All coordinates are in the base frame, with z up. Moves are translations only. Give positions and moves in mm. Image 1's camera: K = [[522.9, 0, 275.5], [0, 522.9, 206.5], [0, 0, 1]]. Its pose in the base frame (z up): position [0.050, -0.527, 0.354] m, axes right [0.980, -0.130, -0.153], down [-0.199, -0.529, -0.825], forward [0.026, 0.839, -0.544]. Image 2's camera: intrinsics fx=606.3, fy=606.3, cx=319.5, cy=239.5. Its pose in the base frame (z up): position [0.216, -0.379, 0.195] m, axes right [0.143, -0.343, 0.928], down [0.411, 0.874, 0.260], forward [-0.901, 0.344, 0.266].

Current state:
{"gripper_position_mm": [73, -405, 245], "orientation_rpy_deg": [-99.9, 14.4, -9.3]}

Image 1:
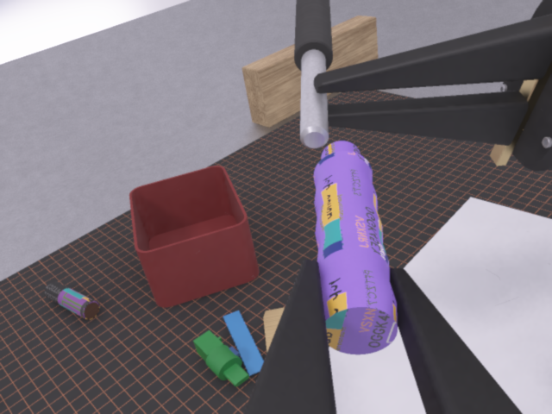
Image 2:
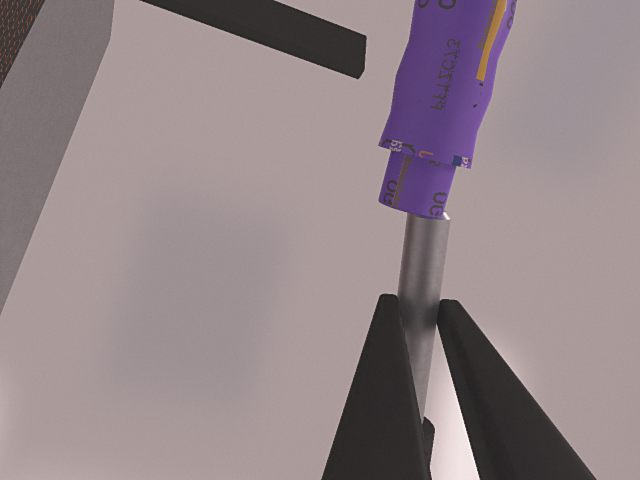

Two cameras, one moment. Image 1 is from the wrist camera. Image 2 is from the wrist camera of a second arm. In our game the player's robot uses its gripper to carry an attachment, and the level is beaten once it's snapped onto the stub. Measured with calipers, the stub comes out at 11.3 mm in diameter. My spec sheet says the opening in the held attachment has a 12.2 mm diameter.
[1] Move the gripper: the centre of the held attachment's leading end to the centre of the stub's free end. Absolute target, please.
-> [63, -404, 254]
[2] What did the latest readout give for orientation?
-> [-99.9, 14.4, -9.3]
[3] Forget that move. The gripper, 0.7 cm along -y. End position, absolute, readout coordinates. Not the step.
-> [73, -412, 245]
